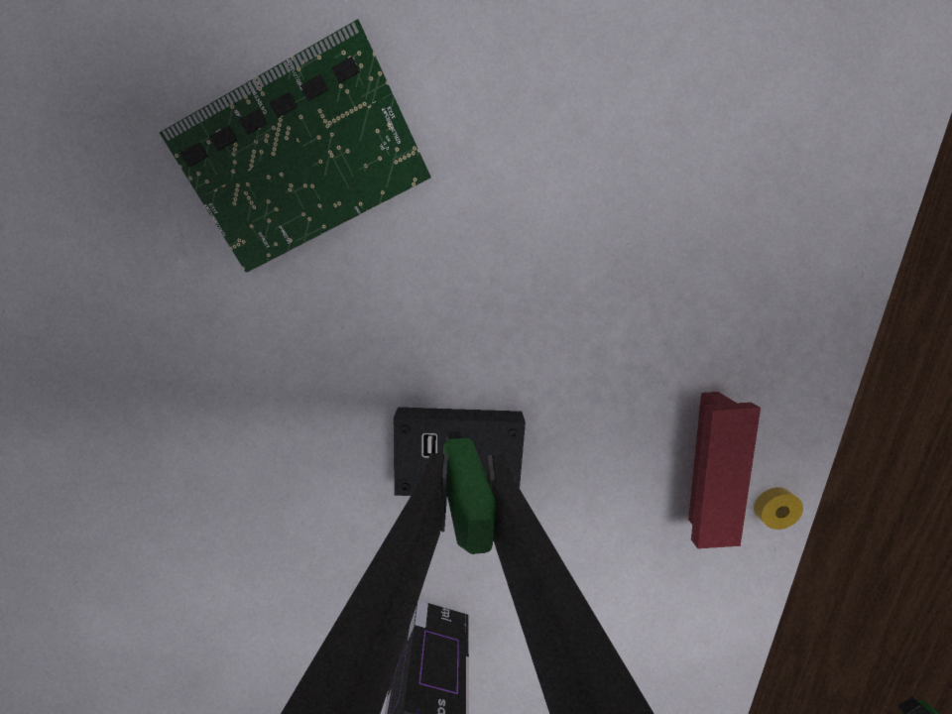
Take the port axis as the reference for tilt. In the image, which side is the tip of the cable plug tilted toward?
Left
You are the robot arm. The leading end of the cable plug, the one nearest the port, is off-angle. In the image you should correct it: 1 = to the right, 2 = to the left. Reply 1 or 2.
1
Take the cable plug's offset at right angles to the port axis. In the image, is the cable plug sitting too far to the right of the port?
Yes
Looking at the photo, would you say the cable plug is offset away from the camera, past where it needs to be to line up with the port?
No
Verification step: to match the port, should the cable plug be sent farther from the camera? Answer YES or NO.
YES
